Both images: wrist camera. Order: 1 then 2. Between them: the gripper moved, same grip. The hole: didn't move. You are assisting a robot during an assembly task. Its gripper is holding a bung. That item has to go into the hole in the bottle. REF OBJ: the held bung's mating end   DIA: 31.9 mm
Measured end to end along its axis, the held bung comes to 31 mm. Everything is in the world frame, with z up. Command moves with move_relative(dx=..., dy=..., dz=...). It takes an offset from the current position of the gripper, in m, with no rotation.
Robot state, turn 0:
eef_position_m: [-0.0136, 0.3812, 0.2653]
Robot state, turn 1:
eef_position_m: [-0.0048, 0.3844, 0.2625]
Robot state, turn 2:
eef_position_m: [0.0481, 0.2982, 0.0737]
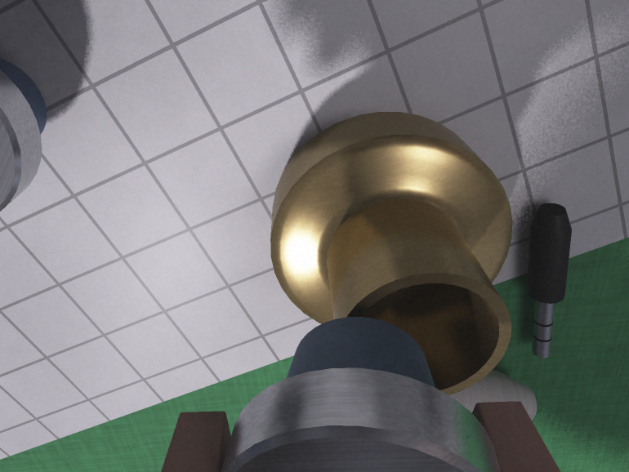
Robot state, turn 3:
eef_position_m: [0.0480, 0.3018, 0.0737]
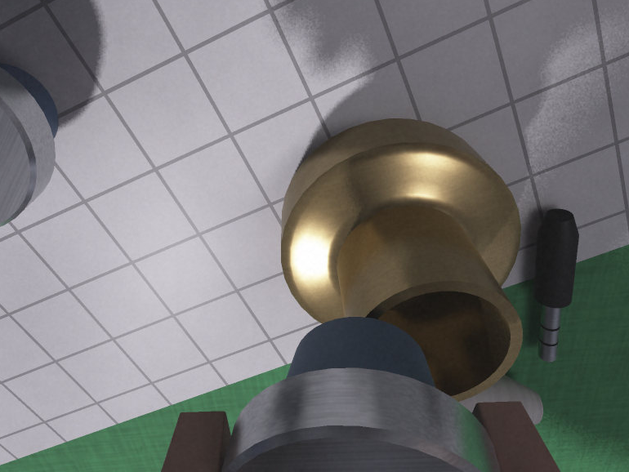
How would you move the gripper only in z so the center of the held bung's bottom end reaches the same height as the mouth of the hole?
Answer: move_relative(dx=0.0000, dy=0.0000, dz=-0.0049)
